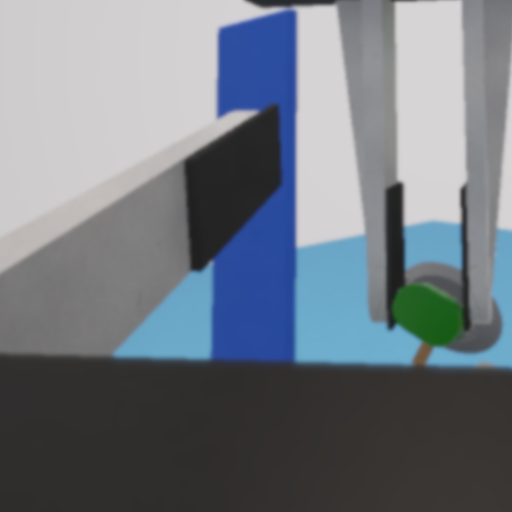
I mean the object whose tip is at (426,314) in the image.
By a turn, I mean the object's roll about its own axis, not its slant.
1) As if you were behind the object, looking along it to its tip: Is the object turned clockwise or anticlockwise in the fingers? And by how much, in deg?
29° anticlockwise
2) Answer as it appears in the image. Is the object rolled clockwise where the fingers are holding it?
yes
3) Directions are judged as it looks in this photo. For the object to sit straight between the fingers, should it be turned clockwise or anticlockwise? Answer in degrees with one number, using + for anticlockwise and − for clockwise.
29
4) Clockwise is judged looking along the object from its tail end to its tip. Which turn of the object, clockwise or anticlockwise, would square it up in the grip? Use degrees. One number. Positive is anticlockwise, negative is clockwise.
-29
